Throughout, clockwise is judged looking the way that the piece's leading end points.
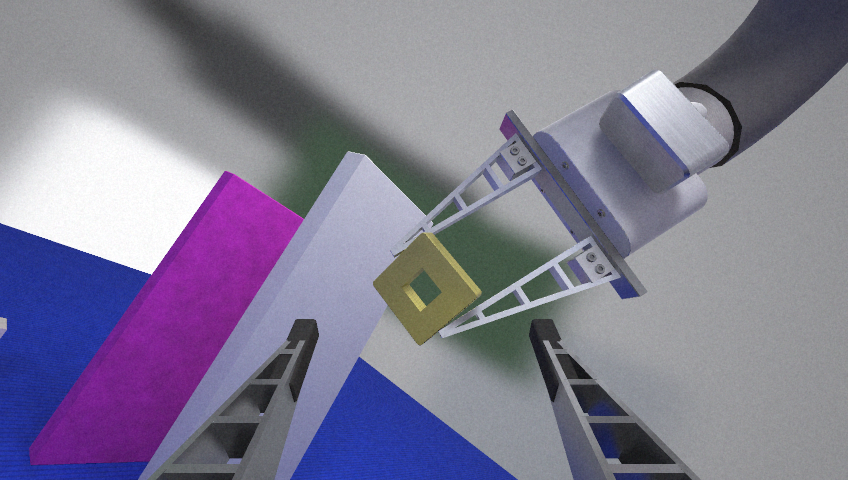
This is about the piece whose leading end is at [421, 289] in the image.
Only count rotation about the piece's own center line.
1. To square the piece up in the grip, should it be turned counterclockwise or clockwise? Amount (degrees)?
counterclockwise, 8°
